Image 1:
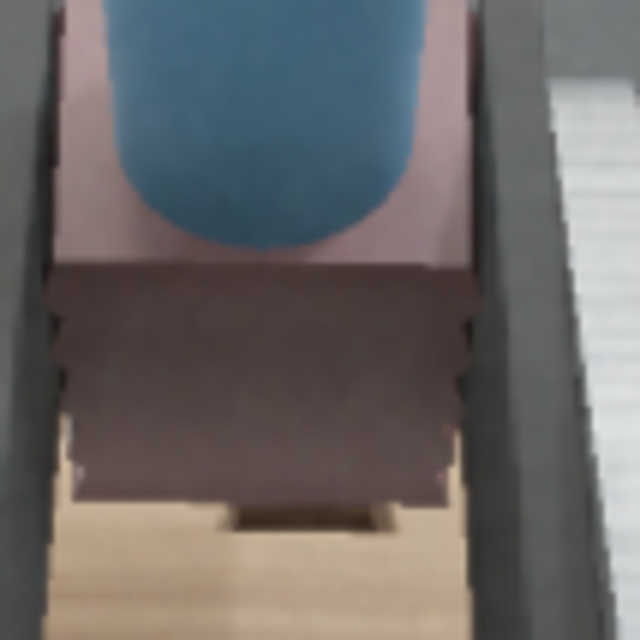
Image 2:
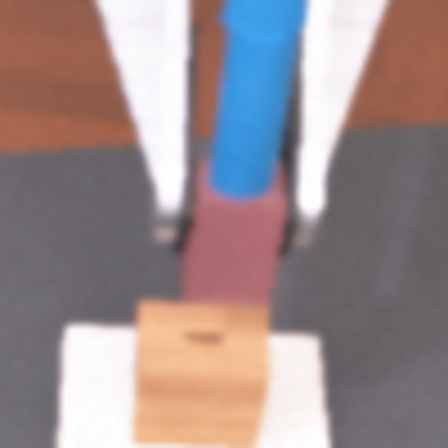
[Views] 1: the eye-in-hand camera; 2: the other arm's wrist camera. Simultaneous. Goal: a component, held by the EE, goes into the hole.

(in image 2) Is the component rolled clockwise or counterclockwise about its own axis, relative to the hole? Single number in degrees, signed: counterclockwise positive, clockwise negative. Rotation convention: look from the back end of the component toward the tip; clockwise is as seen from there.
0

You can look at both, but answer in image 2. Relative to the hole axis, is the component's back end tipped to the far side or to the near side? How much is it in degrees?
1° to the far side
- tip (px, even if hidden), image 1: (261, 424)
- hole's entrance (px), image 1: (307, 501)
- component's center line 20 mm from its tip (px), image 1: (263, 205)
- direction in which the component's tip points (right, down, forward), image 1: [0.01, 0.44, 0.90]
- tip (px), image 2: (221, 302)
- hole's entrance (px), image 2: (204, 336)
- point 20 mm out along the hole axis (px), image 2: (217, 249)
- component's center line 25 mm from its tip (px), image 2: (240, 184)
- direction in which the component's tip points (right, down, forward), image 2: [0.02, 0.64, 0.77]
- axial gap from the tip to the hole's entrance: 0.83 cm
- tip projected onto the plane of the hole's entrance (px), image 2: (216, 337)
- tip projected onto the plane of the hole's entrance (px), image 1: (261, 499)
